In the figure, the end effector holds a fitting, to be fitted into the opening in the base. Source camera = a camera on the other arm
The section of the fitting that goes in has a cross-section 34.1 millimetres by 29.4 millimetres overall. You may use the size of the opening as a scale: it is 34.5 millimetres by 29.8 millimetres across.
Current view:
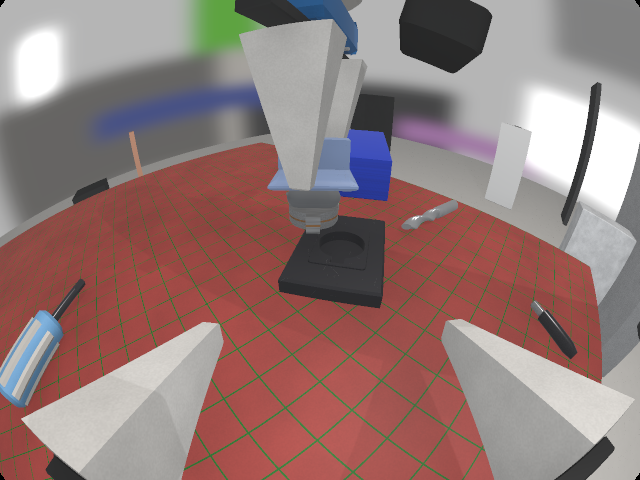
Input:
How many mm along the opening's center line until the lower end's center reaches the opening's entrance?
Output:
15.3 mm

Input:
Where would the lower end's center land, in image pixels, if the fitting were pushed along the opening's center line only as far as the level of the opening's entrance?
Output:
(313, 240)

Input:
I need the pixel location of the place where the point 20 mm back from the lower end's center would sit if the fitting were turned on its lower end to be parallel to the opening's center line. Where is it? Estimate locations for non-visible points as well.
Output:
(313, 188)

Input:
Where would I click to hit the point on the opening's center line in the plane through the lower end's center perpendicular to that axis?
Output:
(343, 222)

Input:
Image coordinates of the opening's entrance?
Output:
(341, 243)

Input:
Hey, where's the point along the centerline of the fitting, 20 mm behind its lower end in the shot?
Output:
(313, 188)

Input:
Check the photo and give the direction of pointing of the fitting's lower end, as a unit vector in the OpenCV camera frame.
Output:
[-0.01, 0.87, 0.49]

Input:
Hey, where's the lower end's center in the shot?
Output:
(313, 219)

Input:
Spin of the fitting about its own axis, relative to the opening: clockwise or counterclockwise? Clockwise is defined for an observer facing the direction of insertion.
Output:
Counterclockwise

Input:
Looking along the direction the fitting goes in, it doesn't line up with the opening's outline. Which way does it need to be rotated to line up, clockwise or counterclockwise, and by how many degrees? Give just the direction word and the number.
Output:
clockwise 13

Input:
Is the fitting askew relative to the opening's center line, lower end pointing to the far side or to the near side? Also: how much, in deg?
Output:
Near side, 4 degrees

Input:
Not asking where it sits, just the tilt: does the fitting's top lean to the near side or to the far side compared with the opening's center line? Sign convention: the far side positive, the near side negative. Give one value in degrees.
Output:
4
